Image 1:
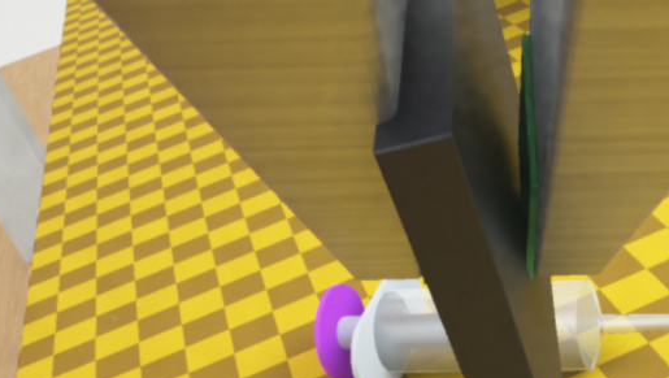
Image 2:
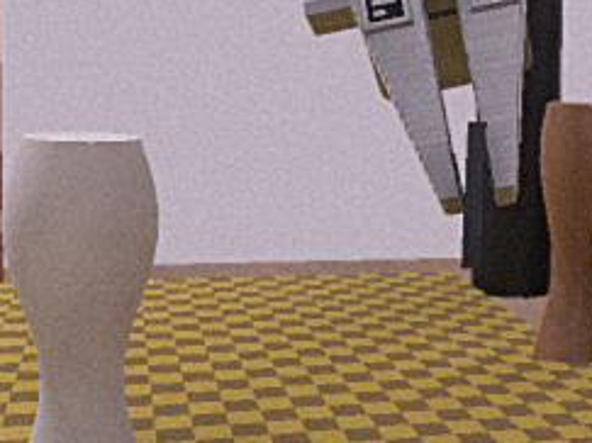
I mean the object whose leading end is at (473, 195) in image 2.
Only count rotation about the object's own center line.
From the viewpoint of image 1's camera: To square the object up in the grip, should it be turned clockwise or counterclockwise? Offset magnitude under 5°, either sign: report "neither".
clockwise
